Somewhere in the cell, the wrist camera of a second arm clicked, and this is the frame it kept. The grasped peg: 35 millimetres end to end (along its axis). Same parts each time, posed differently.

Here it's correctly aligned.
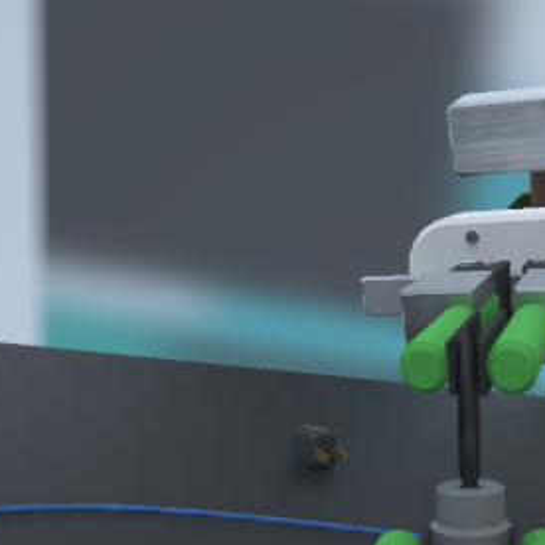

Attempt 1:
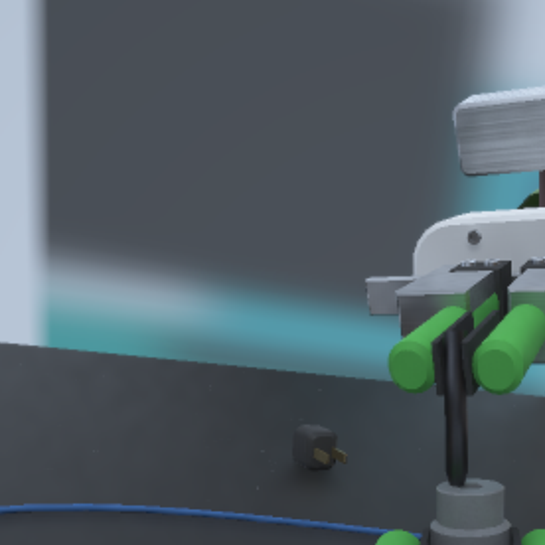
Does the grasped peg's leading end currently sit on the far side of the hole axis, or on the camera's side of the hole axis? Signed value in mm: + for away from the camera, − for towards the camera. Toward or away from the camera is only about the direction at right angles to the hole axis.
0.7

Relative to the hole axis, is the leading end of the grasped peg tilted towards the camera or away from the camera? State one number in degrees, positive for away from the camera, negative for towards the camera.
0

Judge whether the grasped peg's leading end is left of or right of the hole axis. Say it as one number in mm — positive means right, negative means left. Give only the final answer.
-3.1
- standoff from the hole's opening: 0.2 mm

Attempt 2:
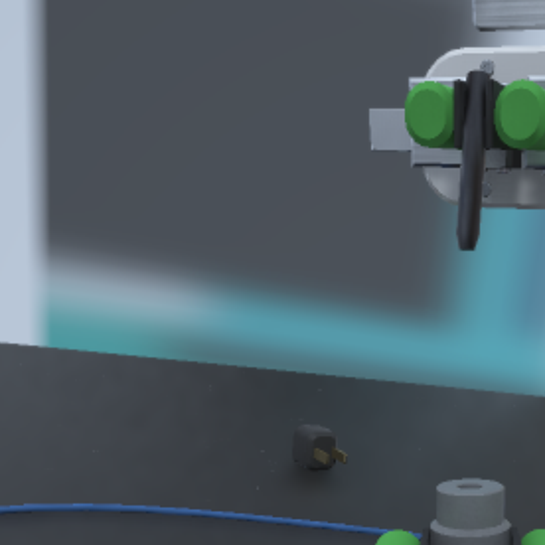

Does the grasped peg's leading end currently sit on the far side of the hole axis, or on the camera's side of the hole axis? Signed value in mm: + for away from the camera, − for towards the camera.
5.8

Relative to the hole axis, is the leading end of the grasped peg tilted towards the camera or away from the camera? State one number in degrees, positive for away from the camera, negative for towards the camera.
1

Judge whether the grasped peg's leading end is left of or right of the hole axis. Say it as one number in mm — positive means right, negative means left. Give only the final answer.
-0.3
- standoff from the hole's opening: 53.7 mm

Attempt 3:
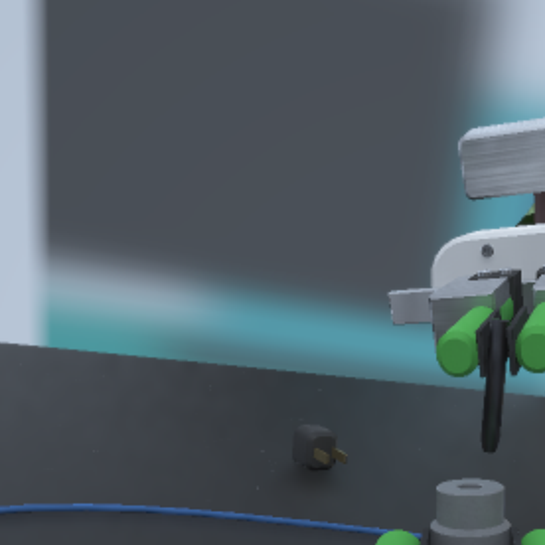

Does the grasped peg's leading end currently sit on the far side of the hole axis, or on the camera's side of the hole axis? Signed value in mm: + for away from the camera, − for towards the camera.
25.7

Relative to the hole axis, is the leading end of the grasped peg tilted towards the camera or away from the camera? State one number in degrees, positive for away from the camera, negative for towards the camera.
5

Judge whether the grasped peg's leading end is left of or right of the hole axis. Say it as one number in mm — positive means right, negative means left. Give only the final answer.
4.9
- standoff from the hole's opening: 3.9 mm

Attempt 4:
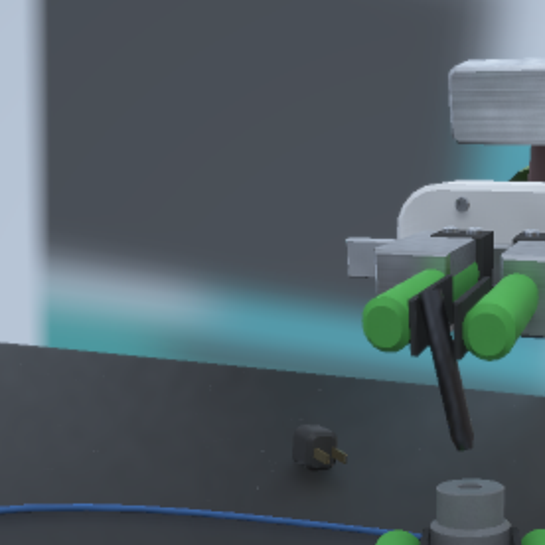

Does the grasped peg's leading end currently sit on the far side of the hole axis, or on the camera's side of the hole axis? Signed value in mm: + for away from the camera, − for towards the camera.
-3.2

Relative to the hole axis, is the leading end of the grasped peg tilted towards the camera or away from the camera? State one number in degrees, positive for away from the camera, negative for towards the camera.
-3

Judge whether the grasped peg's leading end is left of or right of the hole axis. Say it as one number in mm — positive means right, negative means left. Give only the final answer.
-1.0
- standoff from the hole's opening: 9.2 mm

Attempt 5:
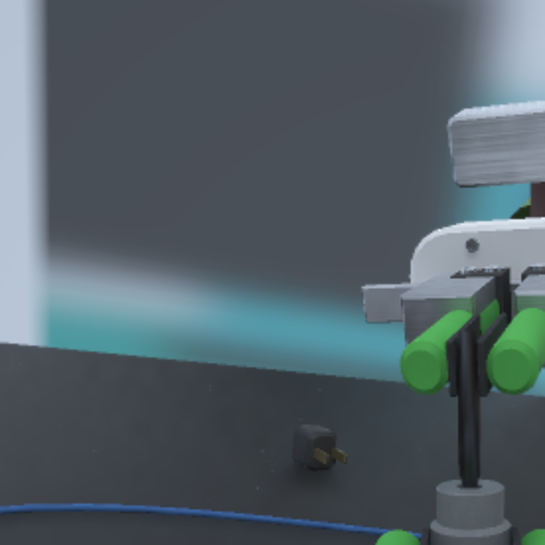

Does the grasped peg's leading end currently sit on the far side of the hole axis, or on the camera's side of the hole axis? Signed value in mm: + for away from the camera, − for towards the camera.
0.0

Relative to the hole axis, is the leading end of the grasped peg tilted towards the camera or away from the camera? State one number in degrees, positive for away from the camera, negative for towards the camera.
0

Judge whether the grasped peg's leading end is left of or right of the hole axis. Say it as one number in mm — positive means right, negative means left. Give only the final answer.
0.0
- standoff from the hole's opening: 0.1 mm

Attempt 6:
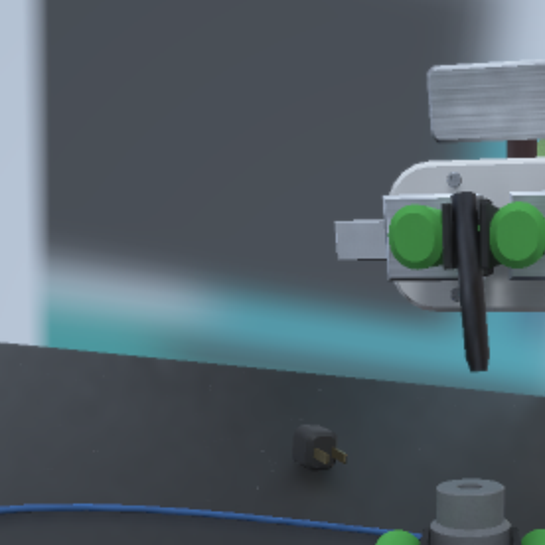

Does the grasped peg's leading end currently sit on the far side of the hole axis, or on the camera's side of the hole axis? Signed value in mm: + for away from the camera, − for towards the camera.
-7.6

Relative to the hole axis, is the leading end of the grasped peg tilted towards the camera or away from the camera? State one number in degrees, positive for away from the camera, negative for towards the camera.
-1

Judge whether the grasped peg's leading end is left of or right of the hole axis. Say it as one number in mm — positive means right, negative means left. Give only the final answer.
2.2
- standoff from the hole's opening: 26.9 mm
